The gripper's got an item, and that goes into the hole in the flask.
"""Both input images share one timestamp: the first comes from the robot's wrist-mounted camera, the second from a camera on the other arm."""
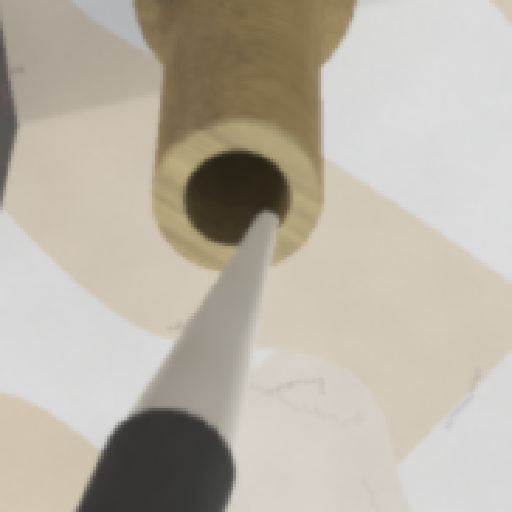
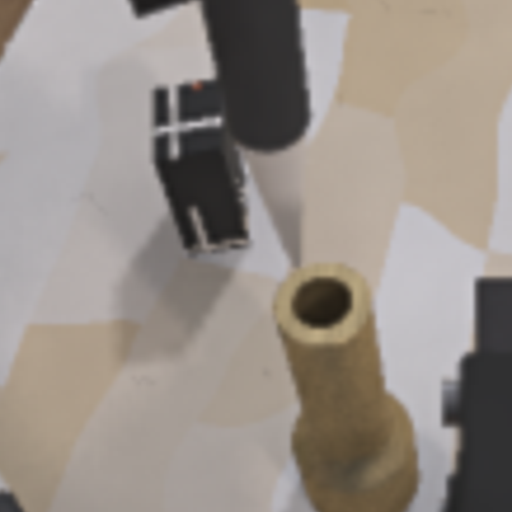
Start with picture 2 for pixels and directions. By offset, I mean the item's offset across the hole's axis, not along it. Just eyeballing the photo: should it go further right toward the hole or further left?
It should go further right.

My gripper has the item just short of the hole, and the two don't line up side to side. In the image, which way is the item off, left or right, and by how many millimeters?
Left, 2.9 mm

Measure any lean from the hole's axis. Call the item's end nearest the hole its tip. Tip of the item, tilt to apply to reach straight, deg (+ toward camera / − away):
10°

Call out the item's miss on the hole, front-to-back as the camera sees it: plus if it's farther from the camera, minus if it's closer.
+2.6 mm
